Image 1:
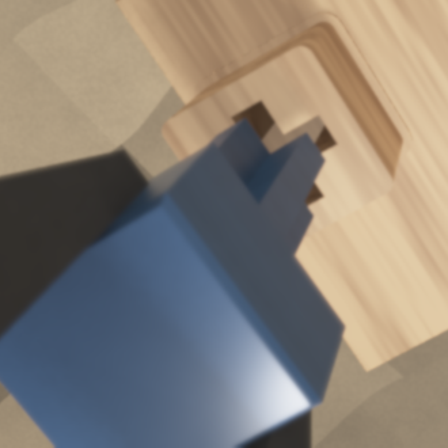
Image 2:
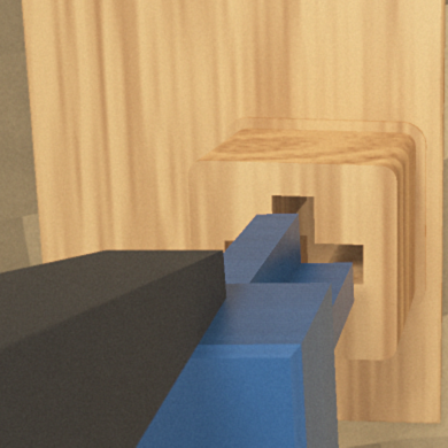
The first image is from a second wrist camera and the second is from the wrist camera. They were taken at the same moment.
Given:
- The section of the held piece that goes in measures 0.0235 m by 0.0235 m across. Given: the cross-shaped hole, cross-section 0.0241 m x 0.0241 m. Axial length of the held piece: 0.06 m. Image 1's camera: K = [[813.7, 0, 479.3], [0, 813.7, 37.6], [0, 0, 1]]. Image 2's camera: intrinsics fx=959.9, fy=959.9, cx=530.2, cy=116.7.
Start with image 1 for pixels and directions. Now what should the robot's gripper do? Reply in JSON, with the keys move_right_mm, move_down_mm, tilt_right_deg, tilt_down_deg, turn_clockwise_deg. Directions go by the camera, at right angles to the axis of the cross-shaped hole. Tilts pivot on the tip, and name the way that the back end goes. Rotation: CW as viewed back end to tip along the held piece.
{"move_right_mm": 0.2, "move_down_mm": -0.2, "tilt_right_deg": 1, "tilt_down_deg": -1, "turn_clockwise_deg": 2}

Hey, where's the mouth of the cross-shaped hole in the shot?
(278, 157)

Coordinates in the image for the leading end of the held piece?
(266, 175)

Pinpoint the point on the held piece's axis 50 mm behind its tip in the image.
(164, 322)

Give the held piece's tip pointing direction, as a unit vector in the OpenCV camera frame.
[0.01, -0.23, 0.97]

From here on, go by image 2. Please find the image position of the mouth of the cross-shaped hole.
(294, 262)

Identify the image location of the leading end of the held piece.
(281, 282)

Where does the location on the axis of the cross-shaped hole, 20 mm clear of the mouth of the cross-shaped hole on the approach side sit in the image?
(261, 308)

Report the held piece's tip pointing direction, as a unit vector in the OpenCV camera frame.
[-0.02, -0.20, 0.98]

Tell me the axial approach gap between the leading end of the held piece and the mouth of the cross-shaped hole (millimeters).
9.5 mm

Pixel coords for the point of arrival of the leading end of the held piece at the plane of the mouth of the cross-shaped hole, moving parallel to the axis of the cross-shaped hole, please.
(295, 262)

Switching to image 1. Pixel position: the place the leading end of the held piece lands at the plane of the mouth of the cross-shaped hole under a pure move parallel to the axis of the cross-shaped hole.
(277, 158)

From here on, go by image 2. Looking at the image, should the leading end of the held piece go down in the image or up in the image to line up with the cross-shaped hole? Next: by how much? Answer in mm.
Down, 0.1 mm
